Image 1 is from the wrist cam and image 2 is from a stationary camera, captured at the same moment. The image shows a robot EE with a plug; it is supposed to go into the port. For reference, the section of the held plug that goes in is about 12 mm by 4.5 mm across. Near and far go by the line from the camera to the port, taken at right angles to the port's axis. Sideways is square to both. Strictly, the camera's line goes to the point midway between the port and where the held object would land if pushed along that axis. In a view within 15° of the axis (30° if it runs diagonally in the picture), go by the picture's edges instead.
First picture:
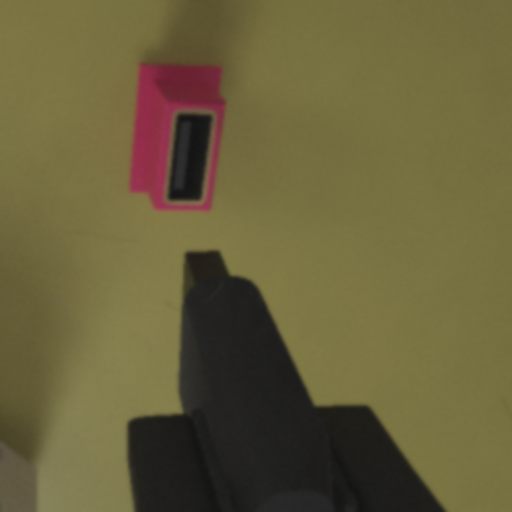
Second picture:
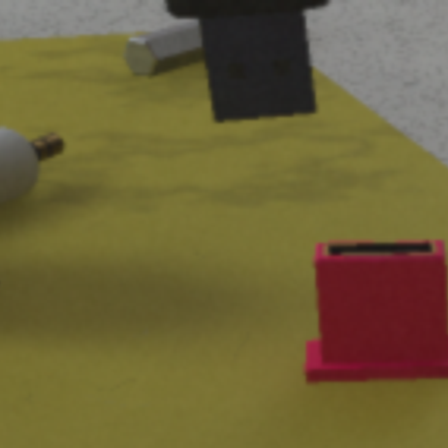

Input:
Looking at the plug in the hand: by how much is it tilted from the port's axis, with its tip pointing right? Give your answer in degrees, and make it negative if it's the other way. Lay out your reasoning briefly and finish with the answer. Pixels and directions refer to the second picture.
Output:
Tip at (265, 115)
10 mm back along its center line: (253, 27)
If it were straight, that would be at (258, 27)
The difference has a component of 5.2 px left
At about 8.82 px/mm, that's 5.2 / 8.82 = 0.6 mm
Its back end leans asin(0.6 / 10) = 3° that way, so its tip points right
So: 3

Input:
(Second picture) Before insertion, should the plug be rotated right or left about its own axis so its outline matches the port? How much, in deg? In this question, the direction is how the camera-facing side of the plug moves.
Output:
5° left

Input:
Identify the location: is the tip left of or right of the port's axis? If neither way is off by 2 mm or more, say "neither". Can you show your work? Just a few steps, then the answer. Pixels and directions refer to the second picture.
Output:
Tip at (265, 115), port at (380, 248)
Gap along the axis ≈ 16.2 mm
Pushed straight in, it lands at (276, 251)
Its miss has a component of 104.2 px left
Scale that way ≈ 8.37 px/mm
Offset = 104.2 / 8.37 = 12.4 mm
So: Left
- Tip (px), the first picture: (199, 291)
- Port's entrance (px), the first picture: (189, 158)
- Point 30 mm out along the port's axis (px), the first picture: (241, 246)
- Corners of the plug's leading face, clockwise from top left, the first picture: (183, 250), (220, 248), (213, 329), (180, 331)
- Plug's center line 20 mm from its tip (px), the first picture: (232, 387)
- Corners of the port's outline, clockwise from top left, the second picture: (328, 244), (431, 242), (432, 253), (328, 255)
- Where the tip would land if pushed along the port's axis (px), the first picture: (178, 240)

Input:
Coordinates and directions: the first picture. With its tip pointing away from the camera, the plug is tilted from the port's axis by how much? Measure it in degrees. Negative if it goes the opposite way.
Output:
-3

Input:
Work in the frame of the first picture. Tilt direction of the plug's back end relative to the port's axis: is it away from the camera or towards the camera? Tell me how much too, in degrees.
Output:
3° away
